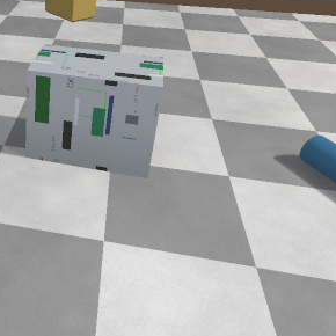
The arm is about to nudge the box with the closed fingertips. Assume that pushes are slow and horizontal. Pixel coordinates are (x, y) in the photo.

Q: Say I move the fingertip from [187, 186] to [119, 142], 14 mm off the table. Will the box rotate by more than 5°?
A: Yes.
